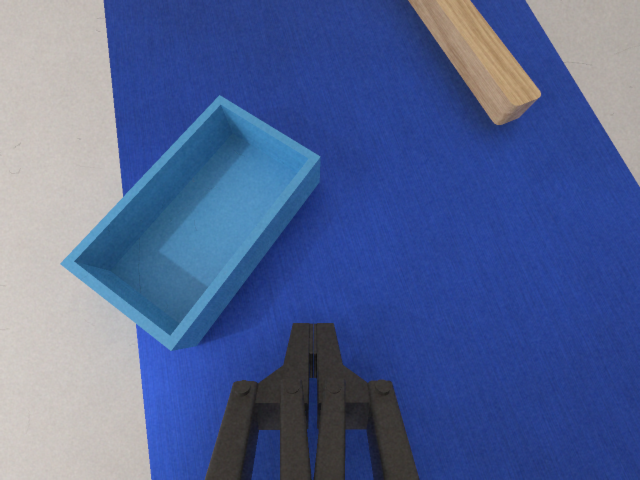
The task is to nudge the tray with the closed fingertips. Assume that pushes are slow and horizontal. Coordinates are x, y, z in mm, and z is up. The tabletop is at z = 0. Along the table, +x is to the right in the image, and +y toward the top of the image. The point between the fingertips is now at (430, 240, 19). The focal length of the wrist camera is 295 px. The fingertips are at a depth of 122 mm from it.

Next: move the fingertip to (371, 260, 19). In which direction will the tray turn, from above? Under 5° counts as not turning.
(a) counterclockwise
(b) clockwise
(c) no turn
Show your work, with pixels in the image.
The push goes from (313, 335) to (175, 286).
In the image, it goes mostly left.
The center of mass is at (210, 219). Projected to the push's height, it's at (203, 212).
The push's line passes below the center of mass.
Pushing left, below the center of mass, turns it clockwise.
Answer: b
